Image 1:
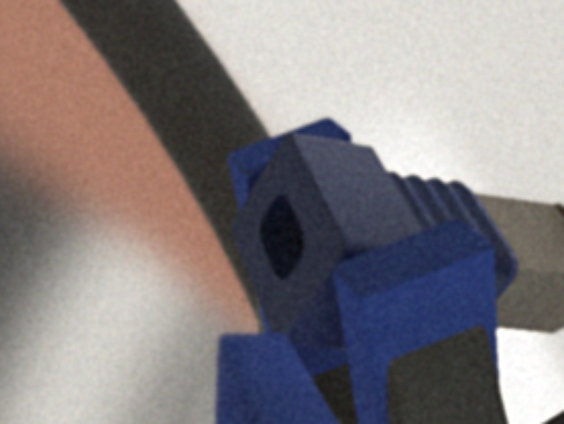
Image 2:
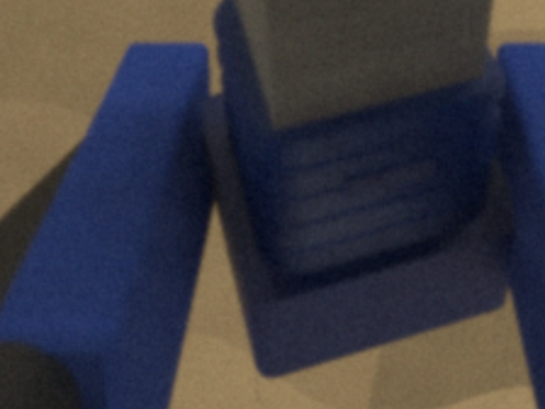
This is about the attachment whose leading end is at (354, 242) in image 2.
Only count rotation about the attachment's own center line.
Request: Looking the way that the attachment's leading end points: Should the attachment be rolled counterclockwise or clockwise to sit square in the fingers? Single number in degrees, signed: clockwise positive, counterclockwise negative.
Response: 17
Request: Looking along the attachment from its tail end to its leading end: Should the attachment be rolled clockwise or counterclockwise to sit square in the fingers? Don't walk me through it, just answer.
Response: clockwise
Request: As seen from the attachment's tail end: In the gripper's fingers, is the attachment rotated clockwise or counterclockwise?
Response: counterclockwise
